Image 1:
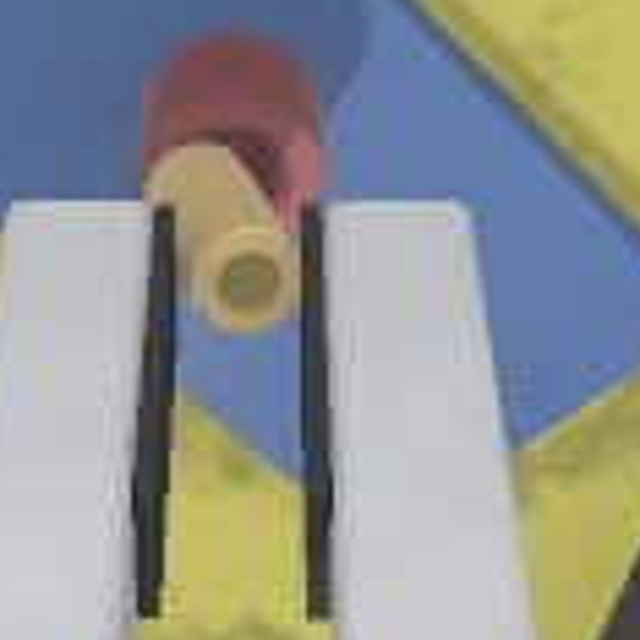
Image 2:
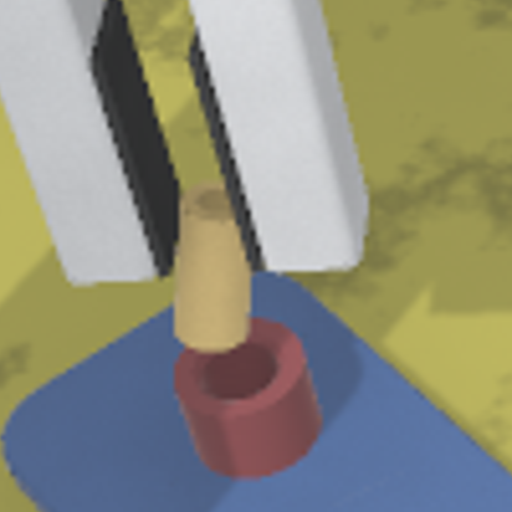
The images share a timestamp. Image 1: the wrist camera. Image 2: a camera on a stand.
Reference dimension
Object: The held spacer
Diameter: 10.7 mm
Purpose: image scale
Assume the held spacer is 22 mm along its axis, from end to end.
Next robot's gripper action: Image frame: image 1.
Tilt the held spacer's tail end 13° left and 12° away from the camera, pivoting on its tip. Shift the held spacer 3 mm right and 2 mm away from the camera. Then push it straight in.
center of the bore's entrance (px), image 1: [229, 177]
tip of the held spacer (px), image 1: [197, 192]
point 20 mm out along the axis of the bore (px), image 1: [226, 291]
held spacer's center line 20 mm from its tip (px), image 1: [243, 272]
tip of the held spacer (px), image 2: [210, 328]
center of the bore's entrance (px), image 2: [238, 366]
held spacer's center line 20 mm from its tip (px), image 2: [218, 214]
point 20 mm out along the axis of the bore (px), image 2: [208, 269]
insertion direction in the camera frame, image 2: [0.14, 0.72, 0.68]
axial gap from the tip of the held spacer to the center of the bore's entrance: 6 mm
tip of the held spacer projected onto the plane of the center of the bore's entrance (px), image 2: [219, 356]
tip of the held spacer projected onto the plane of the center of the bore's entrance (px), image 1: [199, 160]
